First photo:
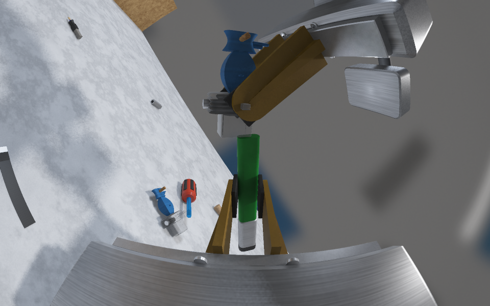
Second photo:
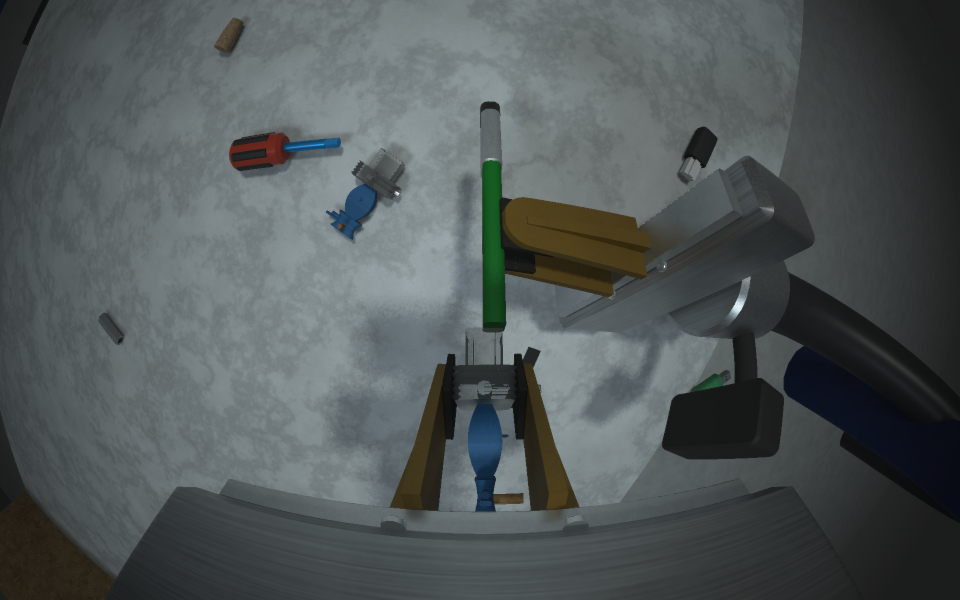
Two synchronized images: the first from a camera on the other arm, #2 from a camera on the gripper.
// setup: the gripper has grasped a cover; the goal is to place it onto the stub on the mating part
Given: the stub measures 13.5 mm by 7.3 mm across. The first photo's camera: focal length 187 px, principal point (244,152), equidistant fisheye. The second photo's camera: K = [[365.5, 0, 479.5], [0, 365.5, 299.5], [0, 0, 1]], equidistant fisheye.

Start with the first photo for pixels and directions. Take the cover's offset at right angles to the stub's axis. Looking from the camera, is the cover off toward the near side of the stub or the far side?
Far side
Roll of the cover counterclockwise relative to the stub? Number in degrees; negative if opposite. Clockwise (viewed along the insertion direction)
2.0
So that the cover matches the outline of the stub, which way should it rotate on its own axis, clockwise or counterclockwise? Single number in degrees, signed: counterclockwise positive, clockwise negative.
-2.0
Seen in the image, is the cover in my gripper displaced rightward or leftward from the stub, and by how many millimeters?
Leftward, 8.6 mm
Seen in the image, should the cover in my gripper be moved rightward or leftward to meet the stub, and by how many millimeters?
Rightward, 8.6 mm
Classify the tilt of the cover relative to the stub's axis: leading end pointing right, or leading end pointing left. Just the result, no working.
Left
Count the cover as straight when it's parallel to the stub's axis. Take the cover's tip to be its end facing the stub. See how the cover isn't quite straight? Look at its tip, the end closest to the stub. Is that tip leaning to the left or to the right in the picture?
Left
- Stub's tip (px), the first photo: (248,136)
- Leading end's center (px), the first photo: (233,134)
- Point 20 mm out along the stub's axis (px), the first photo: (248,102)
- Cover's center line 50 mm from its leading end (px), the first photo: (239,48)
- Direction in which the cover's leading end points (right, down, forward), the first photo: [-0.08, 0.92, 0.38]
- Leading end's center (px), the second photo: (484,335)
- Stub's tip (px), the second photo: (494,327)
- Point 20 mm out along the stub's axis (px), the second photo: (494,388)
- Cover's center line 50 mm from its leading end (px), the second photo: (485,482)
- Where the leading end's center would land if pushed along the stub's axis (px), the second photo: (484,333)
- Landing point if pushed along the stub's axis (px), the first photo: (233,135)
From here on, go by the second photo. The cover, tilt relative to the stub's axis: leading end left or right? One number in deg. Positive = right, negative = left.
-0.3
